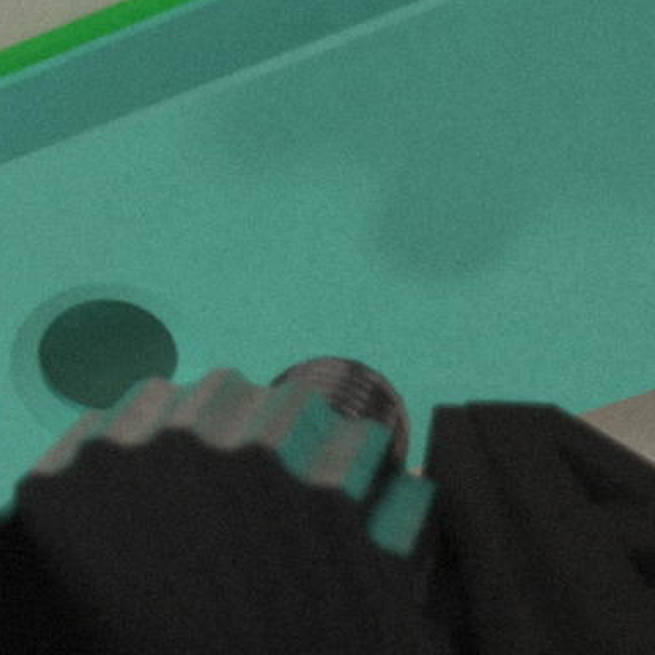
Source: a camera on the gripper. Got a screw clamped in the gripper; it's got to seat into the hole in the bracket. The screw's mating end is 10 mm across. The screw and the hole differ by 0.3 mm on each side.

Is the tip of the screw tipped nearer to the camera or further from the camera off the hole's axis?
further

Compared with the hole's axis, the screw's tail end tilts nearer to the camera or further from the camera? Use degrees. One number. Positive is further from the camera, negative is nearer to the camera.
-14.4

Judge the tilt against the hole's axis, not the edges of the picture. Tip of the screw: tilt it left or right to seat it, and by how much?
Left by 15.3°

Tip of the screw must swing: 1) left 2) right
1

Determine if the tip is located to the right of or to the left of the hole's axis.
right

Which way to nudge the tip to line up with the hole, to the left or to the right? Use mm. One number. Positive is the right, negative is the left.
-15.6

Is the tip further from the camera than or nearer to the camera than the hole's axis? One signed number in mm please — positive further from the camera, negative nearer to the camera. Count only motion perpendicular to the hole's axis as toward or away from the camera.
-6.8
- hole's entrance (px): [107, 367]
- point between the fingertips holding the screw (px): [199, 529]
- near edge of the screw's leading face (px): [340, 355]
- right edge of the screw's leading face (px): [411, 433]
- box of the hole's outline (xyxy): [36, 306, 178, 426]
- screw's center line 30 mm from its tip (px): [214, 638]
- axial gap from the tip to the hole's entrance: 17.9 mm
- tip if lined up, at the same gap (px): [95, 515]
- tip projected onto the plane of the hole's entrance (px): [317, 286]
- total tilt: 20.9°
